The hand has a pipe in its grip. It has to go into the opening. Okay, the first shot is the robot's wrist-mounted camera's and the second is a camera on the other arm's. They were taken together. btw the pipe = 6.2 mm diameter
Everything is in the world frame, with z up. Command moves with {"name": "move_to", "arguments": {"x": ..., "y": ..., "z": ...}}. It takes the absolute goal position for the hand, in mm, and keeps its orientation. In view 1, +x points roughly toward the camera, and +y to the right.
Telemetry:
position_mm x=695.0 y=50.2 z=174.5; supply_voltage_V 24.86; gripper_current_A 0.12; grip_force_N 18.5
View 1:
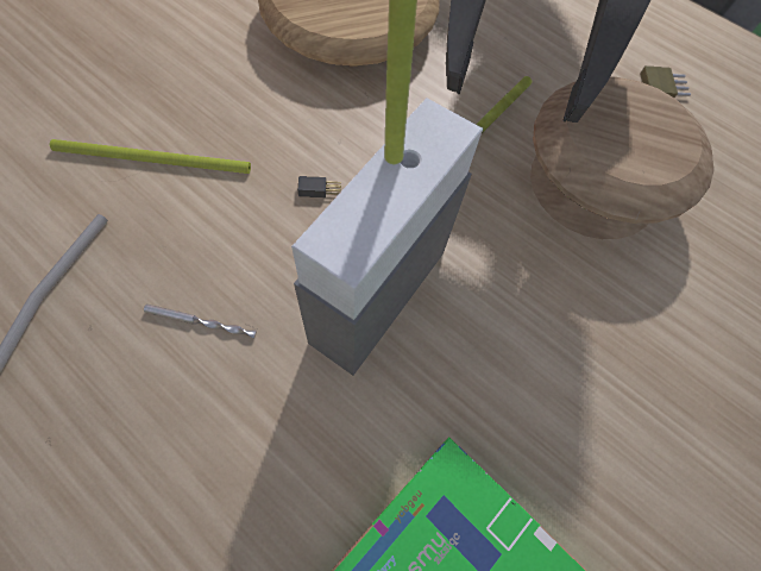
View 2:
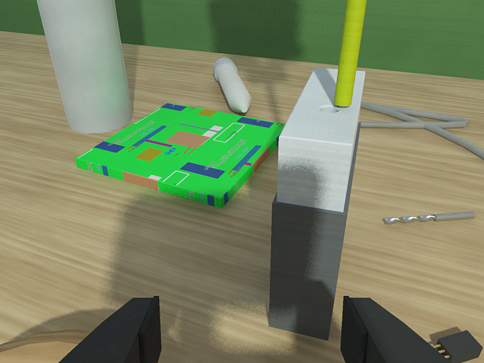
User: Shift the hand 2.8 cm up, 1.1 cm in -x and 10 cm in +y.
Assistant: {"name": "move_to", "arguments": {"x": 684.0, "y": 150.2, "z": 202.5}}
